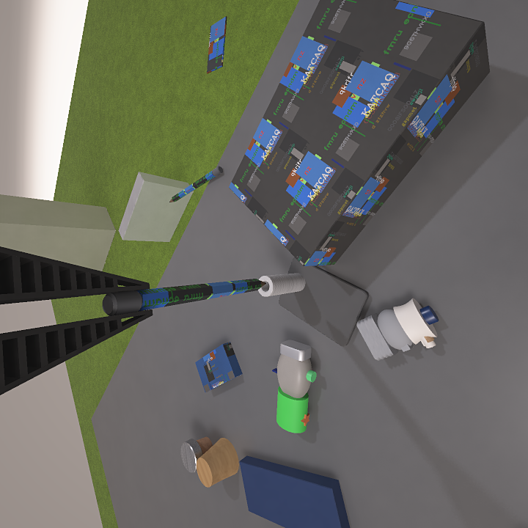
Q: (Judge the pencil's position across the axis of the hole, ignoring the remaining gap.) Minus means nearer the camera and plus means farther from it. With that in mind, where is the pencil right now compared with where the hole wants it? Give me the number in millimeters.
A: -10.7 mm
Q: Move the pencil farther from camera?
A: Yes
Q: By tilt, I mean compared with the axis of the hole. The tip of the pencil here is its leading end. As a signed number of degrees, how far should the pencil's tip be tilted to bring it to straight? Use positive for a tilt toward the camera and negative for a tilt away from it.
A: +13.2°
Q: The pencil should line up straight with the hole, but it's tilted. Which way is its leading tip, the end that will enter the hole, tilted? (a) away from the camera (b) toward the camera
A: a
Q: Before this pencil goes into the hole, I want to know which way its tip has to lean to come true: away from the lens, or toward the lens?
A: Toward the lens
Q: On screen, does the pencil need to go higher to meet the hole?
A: No
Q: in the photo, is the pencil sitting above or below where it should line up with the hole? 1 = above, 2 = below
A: 1
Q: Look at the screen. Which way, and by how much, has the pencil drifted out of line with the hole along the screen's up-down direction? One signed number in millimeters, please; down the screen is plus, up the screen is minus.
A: -2.4 mm
